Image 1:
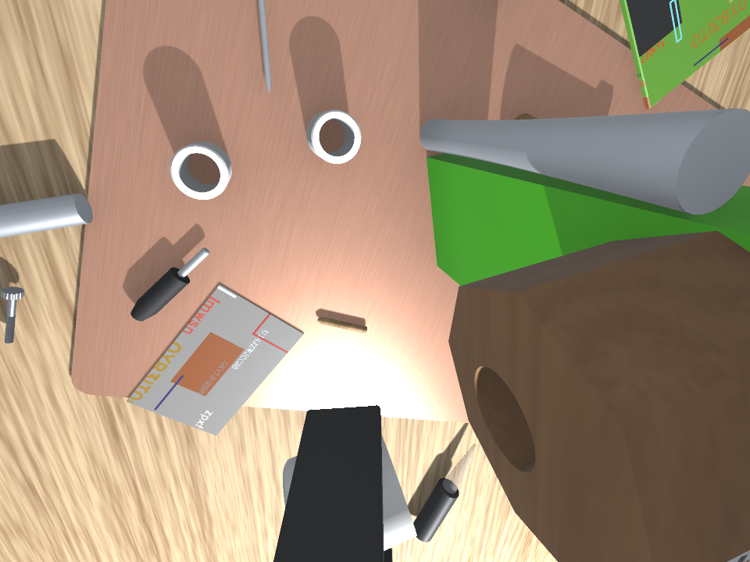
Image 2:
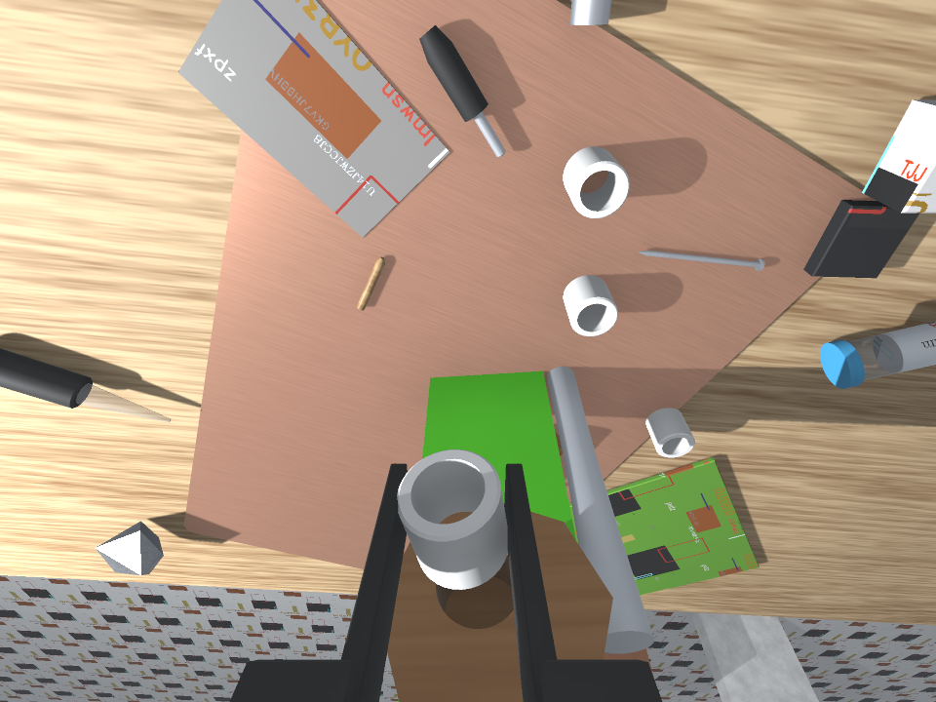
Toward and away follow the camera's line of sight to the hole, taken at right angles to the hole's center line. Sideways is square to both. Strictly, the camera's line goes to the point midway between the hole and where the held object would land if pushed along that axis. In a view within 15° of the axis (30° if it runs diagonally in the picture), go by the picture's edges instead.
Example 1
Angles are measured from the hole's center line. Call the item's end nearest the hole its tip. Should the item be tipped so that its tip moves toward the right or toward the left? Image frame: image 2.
Its tip should move toward the left.
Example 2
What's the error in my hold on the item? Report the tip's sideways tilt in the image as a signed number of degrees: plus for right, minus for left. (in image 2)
4°
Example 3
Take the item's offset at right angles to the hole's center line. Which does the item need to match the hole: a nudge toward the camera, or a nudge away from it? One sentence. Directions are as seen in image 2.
It needs a nudge away from the camera.
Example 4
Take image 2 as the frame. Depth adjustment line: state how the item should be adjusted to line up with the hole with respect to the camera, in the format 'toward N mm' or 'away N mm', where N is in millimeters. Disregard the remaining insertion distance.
away 2.6 mm
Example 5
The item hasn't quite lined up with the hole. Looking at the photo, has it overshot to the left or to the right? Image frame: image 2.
It has overshot to the left.
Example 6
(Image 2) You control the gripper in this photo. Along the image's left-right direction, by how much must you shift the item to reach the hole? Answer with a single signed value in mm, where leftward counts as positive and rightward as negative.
-2.3 mm
